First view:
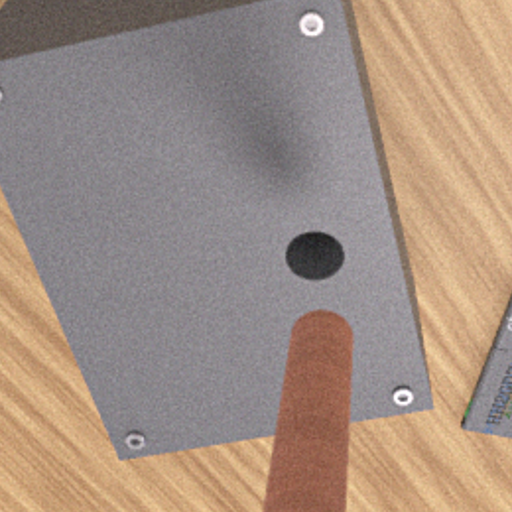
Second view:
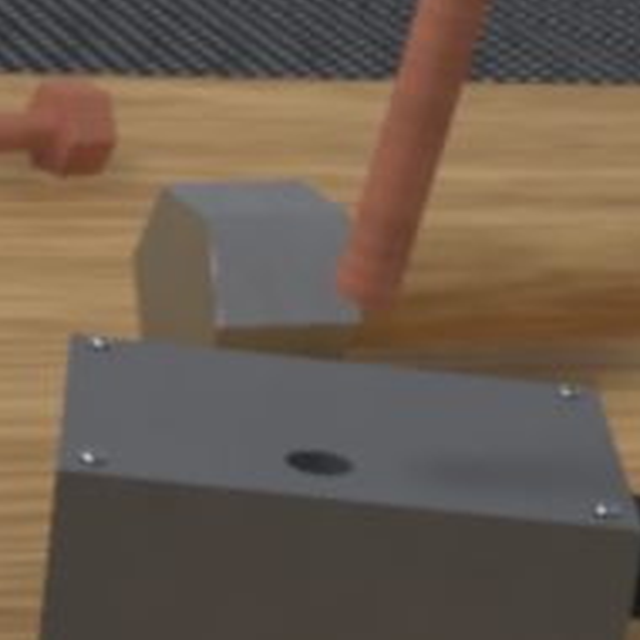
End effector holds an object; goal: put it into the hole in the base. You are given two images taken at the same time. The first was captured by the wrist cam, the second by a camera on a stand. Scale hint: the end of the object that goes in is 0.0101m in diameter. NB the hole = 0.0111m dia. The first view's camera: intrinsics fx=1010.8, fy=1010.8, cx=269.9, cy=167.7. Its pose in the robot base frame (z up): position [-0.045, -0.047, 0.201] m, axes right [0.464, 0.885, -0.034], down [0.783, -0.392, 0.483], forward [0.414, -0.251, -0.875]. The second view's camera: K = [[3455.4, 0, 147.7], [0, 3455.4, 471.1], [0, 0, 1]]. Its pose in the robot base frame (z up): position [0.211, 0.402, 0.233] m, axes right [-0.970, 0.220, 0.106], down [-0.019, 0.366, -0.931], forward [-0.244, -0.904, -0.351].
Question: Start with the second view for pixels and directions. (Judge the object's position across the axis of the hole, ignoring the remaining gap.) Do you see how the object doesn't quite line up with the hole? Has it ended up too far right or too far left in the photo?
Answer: It's ended up too far right.
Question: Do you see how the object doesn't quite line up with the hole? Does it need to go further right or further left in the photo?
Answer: It needs to go further left.
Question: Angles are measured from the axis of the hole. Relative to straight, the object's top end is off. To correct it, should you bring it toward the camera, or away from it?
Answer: toward
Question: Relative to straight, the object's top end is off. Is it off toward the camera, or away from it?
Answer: away
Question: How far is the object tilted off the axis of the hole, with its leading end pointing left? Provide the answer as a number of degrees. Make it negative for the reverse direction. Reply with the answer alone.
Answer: 9
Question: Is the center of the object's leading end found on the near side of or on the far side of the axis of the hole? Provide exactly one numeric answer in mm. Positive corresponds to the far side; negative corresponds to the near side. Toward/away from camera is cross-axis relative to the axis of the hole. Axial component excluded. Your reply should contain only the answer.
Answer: -2
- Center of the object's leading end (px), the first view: (322, 337)
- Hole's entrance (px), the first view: (314, 256)
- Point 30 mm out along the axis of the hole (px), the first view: (315, 360)
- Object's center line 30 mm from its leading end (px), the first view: (310, 451)
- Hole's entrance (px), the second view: (319, 463)
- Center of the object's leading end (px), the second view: (363, 298)
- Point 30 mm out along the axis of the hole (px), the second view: (342, 285)
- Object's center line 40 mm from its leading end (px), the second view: (437, 56)
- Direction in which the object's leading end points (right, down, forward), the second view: [-0.26, 0.91, 0.32]
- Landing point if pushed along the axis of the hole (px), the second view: (340, 469)
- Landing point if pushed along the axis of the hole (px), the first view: (320, 239)
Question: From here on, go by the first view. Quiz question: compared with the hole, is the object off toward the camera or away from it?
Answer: Toward it
